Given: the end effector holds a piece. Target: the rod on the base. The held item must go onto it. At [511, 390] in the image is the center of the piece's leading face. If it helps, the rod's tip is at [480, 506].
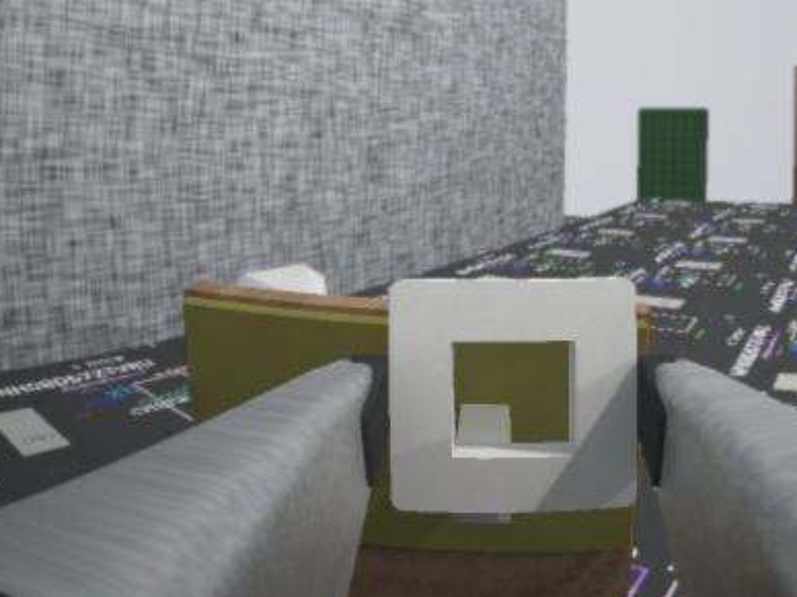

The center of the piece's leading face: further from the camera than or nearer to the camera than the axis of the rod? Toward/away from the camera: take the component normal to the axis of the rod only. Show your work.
Leading end at [511, 390], rod at [480, 506]
Gap along the axis ≈ 9.9 mm
Pushed straight on, it lands at [511, 365]
Its miss has a component of 141.5 px nearer to the camera
Scale that way ≈ 5.33 px/mm
Offset = 141.5 / 5.33 = 26.5 mm
=> Nearer
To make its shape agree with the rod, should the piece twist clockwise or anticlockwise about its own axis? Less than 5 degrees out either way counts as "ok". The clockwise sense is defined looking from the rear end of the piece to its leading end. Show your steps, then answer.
Across its leading end, its midline runs from [396, 388] to [625, 385]
Matched to the rod, that would run from [396, 386] to [625, 387]
So it's rolled about 1° anticlockwise
=> ok
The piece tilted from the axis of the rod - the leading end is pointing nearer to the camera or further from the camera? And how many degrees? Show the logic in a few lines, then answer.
If it were straight, the piece would be seen about 23° from end-on
It's seen about 11° from end-on
Its rear end leans 23 - 11 = 12° nearer to the camera, so its leading end points further from the camera
=> Further, 12 degrees
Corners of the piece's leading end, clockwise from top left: [396, 278], [624, 276], [625, 488], [398, 492]
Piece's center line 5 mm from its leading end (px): [513, 396]
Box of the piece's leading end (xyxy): [396, 276, 625, 492]
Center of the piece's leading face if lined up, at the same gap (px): [478, 538]
